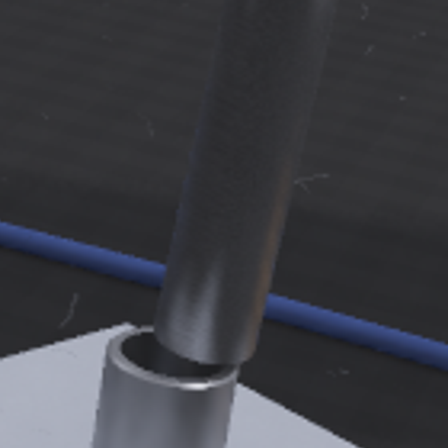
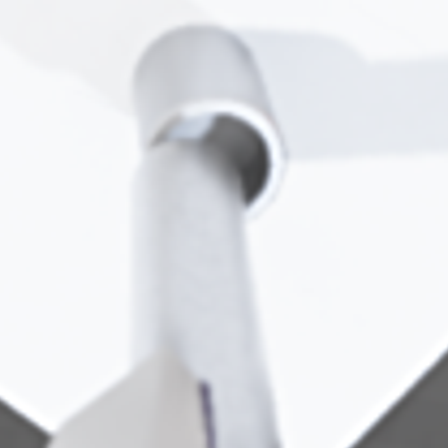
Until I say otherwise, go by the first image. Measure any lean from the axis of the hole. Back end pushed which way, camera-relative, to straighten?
Away from the camera.

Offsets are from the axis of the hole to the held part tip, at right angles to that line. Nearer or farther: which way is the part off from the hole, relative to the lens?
Farther

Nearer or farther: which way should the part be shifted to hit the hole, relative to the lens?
Nearer

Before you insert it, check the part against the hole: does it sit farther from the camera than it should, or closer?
Farther

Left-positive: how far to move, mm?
3 mm

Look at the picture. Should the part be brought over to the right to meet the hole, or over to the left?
left

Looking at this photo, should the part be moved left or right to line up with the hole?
It should be moved left.

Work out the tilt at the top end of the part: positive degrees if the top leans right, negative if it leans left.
+3.0°

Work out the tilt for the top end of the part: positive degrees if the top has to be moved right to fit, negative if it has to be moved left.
-3.0°

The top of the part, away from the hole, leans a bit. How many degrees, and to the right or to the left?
3.0° to the right
